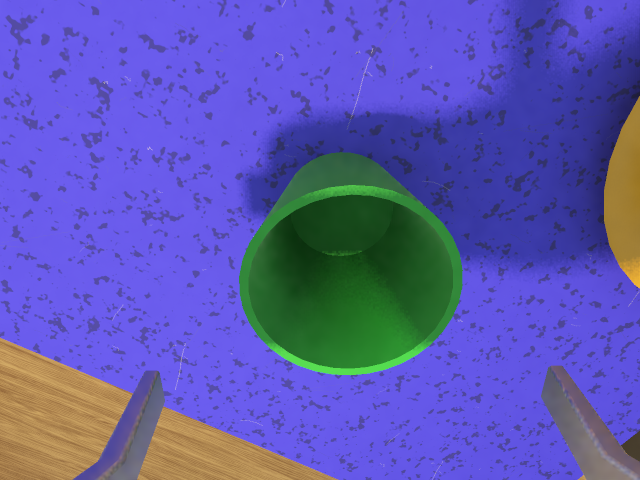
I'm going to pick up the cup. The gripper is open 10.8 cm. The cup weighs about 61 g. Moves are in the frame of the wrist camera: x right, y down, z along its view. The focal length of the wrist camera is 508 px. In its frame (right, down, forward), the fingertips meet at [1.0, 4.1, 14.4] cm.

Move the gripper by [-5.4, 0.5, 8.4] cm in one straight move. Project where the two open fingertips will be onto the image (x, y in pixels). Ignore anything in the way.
[100, 342] and [341, 340]

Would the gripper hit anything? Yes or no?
Yes

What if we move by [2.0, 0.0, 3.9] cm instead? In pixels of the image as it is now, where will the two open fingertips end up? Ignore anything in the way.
[253, 354] and [553, 351]
